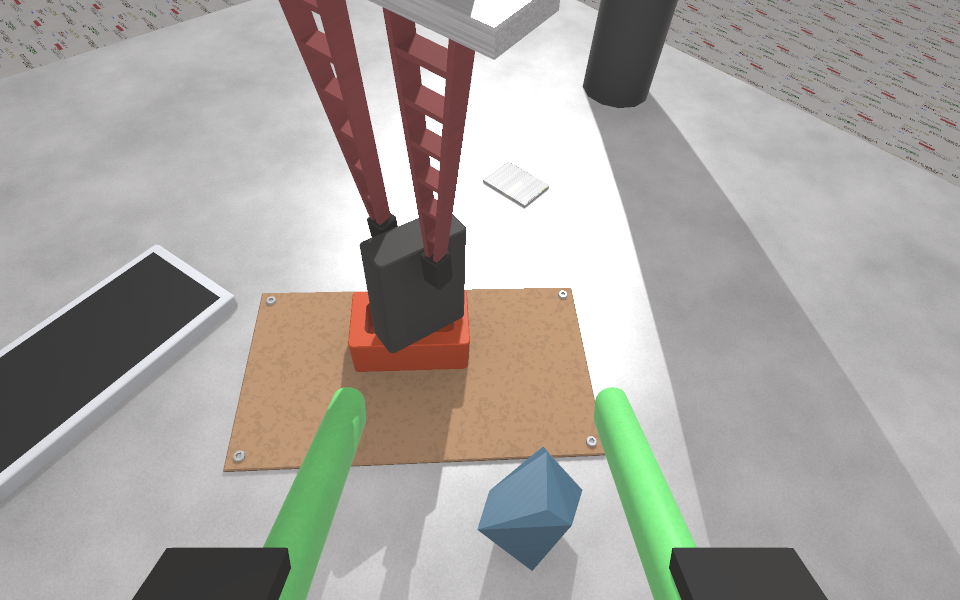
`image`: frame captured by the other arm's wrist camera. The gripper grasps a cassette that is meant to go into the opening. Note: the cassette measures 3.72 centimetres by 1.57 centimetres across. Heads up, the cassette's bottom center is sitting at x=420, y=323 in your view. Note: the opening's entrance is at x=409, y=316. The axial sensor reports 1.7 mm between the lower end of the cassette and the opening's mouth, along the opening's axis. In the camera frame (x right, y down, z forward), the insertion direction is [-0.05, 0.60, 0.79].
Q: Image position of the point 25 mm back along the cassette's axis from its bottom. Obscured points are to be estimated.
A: x=417, y=283
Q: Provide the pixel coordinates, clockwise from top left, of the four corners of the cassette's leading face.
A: x=374, y=331, x=445, y=295, x=464, y=316, x=391, y=354
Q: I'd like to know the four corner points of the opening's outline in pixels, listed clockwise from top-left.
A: x=366, y=302, x=453, y=300, x=454, y=331, x=364, y=333
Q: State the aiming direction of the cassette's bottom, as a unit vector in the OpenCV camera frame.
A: [-0.04, 0.66, 0.75]
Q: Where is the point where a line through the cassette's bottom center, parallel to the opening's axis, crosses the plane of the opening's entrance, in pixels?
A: x=420, y=325
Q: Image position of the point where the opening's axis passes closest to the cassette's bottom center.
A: x=409, y=314
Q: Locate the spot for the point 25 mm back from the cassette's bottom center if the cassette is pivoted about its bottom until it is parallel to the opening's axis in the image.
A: x=417, y=287
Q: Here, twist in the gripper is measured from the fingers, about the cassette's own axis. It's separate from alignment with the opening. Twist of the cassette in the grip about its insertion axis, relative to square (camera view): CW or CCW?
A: CW
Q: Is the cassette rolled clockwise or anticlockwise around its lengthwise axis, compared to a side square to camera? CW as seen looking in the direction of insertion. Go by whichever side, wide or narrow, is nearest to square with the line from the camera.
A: Anticlockwise
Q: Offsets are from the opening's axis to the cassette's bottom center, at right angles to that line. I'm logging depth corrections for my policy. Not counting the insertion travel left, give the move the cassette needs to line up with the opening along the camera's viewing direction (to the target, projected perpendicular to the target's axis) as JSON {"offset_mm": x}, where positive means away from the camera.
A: {"offset_mm": 5.1}
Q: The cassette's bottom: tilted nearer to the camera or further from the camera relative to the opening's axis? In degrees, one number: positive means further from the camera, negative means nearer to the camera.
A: -4
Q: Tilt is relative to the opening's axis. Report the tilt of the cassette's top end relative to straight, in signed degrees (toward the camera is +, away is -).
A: -4°
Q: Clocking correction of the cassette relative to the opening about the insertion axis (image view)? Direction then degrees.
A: CW 32 deg
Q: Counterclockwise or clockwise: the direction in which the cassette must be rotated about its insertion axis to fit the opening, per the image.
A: clockwise
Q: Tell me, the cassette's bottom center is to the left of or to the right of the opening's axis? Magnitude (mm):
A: Right, 4.1 mm
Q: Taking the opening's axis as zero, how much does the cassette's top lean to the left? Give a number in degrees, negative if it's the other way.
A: 0
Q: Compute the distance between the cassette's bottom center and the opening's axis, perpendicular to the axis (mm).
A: 6.6 mm
